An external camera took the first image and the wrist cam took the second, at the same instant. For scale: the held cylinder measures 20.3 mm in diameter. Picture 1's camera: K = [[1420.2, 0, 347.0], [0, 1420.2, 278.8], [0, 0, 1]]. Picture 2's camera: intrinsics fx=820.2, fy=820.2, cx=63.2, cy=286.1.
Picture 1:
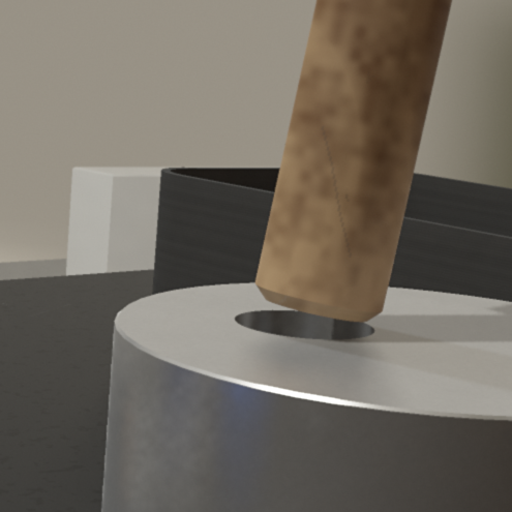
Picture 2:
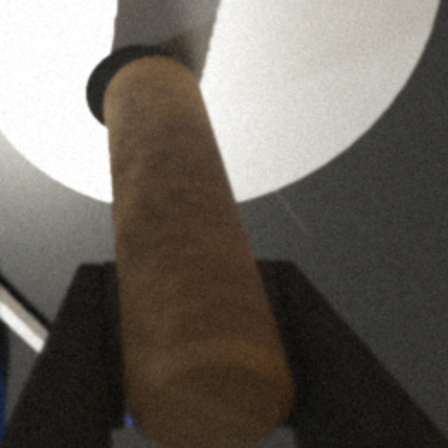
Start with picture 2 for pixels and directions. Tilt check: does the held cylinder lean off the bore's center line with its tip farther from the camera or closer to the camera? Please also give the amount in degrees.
Farther, 9°

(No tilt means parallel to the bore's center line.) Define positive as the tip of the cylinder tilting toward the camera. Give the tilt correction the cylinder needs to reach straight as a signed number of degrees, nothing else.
9
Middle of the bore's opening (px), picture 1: (304, 324)
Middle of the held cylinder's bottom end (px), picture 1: (316, 309)
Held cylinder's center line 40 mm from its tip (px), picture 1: (372, 56)
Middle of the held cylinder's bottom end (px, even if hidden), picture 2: (152, 99)
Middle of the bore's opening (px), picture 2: (136, 92)
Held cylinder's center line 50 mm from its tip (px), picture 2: (177, 231)
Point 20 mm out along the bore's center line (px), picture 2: (143, 149)
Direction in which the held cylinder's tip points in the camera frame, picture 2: [0.01, -0.60, 0.80]
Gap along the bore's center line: 3.0 mm
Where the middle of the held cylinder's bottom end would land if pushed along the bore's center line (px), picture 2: (151, 92)
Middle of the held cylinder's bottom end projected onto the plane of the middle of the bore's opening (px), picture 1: (314, 328)

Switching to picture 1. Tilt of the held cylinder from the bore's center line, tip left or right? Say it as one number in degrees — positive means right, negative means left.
-7

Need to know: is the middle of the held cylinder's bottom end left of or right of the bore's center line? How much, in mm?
Right, 1.6 mm
